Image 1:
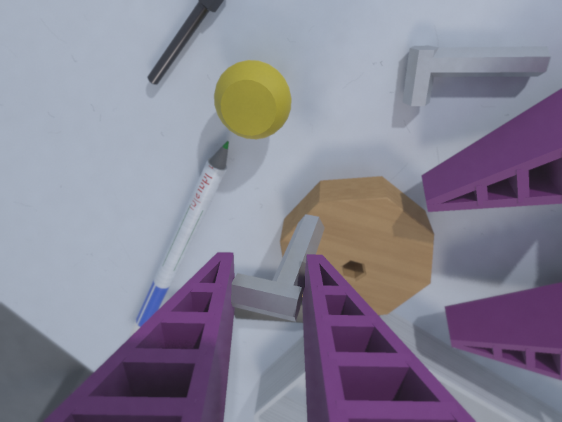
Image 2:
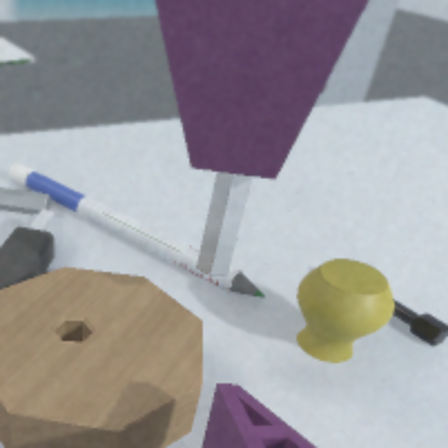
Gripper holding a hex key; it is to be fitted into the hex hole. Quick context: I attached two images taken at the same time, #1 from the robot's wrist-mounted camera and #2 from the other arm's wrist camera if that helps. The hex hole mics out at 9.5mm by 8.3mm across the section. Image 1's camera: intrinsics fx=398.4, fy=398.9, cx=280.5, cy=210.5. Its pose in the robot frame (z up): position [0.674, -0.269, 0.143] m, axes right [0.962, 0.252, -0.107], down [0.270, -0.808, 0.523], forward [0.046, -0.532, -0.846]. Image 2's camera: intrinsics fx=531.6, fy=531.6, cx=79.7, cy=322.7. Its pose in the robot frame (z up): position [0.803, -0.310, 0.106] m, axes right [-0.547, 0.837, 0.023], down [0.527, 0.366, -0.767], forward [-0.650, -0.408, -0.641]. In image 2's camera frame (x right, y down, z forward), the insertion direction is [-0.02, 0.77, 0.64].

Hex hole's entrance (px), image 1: [352, 271]
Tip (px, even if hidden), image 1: [311, 224]
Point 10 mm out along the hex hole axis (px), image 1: [354, 288]
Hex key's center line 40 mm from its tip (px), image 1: [278, 307]
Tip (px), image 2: [212, 270]
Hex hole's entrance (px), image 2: [73, 328]
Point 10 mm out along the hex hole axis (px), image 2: [74, 297]
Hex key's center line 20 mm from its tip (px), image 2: [230, 192]
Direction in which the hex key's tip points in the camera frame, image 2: [-0.08, 0.85, 0.51]
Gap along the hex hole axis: 14.4 mm
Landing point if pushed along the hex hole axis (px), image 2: [202, 314]
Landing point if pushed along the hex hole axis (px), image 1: [313, 202]

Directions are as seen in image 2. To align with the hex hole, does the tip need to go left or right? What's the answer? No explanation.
Left

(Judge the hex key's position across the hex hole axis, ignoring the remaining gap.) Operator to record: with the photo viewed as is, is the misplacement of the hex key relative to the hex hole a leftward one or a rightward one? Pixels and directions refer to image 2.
Rightward

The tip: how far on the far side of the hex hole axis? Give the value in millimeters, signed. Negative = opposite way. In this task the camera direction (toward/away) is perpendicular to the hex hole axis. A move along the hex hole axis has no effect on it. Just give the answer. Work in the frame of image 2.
12.1

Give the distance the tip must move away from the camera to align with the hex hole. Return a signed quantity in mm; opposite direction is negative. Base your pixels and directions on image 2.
-12.1

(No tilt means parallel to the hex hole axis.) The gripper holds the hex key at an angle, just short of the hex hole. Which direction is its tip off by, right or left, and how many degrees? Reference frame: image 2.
Left, 2 degrees

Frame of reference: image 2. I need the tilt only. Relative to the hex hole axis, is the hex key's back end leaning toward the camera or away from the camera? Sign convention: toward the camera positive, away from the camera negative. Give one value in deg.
-9

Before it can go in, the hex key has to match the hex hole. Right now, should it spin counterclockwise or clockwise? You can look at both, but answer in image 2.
clockwise

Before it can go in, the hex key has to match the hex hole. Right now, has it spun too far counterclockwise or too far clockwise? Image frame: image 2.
counterclockwise

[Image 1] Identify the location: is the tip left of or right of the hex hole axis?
Left
